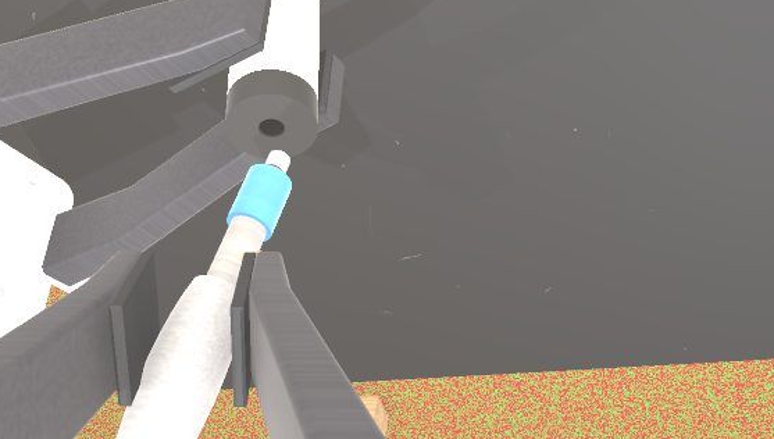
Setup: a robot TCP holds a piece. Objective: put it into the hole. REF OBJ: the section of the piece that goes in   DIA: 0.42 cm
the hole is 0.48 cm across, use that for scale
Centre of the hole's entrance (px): (271, 128)
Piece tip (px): (280, 157)
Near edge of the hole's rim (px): (271, 119)
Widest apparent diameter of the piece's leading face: 22 px
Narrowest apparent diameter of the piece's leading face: 13 px
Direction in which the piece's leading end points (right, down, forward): [0.31, -0.84, 0.44]
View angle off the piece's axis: 54 degrees
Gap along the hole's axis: 9.7 mm
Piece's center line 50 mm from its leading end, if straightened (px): (272, 399)
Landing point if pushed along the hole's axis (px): (281, 119)

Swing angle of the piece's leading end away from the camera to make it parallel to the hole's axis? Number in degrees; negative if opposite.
2

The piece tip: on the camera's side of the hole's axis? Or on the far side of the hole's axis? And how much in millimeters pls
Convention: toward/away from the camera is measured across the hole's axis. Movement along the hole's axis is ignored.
Camera's side, 2.8 mm

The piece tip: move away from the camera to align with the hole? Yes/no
Yes

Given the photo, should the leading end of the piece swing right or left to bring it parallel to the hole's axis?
Left

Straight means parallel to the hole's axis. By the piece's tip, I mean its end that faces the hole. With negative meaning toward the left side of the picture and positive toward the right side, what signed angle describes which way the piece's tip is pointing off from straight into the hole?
+18°

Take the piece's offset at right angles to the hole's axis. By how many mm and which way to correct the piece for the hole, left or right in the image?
1.9 mm left

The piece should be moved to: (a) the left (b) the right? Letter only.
a

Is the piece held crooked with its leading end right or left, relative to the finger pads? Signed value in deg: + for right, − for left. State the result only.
18
